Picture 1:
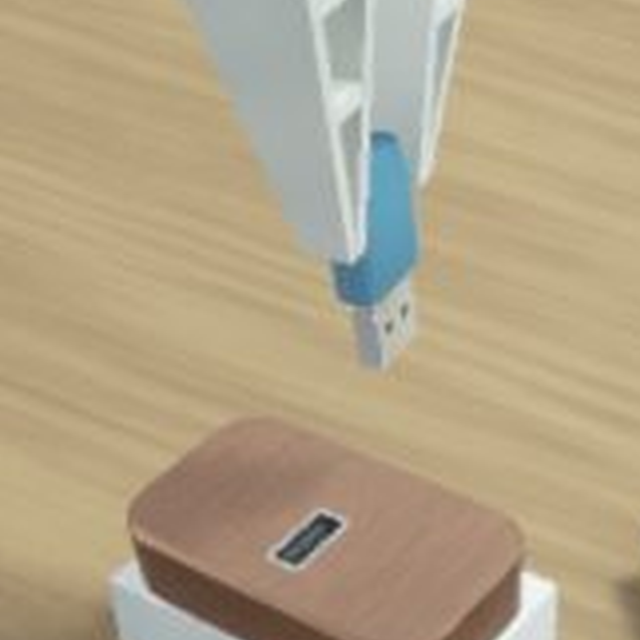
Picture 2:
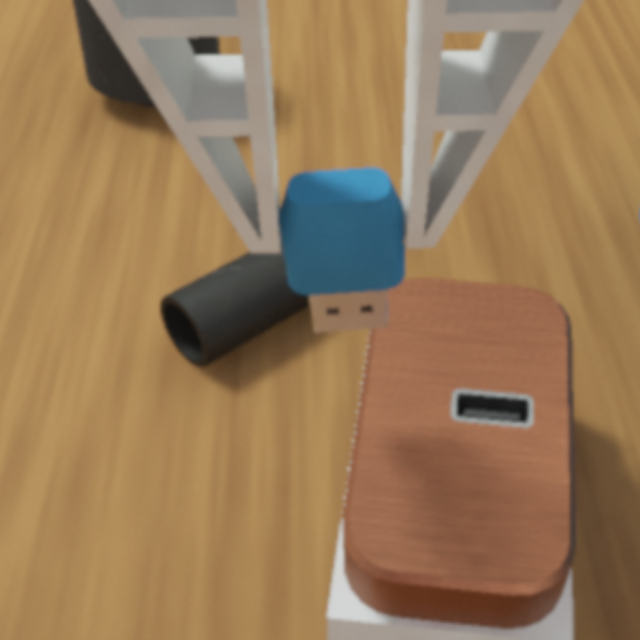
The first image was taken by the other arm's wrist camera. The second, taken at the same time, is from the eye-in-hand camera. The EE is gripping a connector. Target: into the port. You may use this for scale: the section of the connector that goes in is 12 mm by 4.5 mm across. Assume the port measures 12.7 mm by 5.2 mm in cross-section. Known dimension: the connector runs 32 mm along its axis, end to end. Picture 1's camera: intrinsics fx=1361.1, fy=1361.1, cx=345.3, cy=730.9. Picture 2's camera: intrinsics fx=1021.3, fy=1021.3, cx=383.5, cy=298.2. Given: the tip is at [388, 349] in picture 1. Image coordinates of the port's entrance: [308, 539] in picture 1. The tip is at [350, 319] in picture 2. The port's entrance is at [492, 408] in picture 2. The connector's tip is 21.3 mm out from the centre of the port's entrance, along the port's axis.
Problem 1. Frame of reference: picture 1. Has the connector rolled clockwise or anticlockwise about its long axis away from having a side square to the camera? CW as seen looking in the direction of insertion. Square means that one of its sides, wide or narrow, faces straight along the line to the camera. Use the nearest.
Clockwise

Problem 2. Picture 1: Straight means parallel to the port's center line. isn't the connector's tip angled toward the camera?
yes

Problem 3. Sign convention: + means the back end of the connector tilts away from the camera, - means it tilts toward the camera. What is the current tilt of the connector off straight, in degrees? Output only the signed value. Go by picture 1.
+4.7

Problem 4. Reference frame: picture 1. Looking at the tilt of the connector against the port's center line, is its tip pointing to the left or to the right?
Right

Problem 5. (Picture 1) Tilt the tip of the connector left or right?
Left

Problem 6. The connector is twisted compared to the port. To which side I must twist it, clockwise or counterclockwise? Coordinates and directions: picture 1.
Clockwise

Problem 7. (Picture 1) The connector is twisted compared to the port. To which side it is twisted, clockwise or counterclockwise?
Counterclockwise

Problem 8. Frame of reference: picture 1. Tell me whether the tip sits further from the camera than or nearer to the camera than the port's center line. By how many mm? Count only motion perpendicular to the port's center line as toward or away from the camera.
Further, 18.7 mm

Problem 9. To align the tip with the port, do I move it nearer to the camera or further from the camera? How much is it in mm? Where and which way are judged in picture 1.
Nearer, 18.7 mm
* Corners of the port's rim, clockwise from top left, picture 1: [271, 556], [320, 512], [345, 523], [296, 567]
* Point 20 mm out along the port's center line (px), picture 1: [293, 440]
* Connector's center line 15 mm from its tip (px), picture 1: [376, 261]
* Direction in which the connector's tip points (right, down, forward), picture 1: [0.14, 0.70, 0.70]
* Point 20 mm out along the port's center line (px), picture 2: [504, 336]
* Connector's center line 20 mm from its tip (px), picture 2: [343, 240]
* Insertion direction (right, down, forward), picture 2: [-0.01, 0.66, 0.75]
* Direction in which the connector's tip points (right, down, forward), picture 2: [0.03, 0.59, 0.81]
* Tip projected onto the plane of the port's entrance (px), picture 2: [352, 396]
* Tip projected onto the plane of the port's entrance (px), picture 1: [397, 456]
